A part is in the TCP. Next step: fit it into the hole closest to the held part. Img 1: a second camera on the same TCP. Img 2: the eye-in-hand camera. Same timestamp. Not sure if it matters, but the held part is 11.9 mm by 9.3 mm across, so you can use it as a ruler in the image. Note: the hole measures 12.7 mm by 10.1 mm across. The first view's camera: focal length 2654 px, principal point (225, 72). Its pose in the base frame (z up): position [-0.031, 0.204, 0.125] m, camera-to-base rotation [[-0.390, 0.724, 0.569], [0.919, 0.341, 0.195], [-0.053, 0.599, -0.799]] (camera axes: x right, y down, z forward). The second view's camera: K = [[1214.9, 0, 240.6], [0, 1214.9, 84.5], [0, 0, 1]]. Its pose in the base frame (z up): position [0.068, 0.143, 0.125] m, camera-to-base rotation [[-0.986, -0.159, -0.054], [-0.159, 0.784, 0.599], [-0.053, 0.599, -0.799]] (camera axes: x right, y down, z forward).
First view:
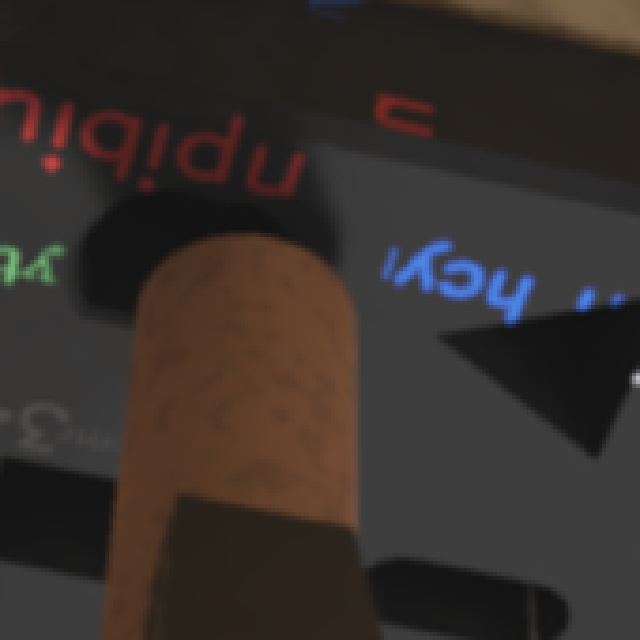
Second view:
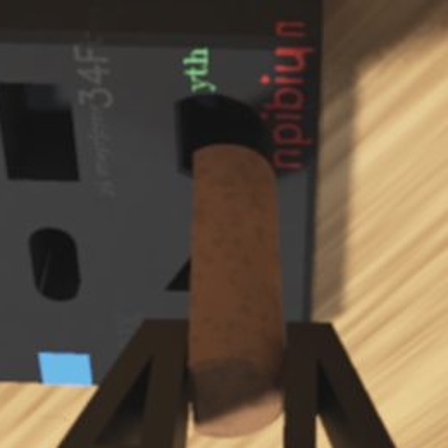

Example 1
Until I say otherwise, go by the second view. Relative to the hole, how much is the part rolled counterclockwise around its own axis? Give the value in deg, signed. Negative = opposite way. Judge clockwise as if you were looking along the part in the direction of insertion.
1

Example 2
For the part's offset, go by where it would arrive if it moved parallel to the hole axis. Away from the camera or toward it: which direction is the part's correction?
Toward the camera.

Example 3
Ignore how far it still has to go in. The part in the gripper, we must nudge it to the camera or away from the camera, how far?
To the camera, 3 mm.

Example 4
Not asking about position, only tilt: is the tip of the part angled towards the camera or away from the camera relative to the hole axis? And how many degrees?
1° away

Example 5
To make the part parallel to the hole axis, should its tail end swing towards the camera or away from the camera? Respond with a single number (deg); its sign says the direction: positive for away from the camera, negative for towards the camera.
1
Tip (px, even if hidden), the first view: (246, 315)
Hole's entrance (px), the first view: (187, 281)
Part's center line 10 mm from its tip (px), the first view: (239, 437)
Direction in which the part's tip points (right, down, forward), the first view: [0.04, -0.55, 0.84]
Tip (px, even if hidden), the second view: (225, 180)
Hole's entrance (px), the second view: (212, 138)
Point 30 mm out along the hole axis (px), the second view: (190, 331)
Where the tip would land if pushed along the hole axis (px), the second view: (227, 159)
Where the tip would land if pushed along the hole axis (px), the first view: (249, 270)

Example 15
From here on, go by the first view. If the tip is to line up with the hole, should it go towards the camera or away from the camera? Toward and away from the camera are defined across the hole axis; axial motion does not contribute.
Away
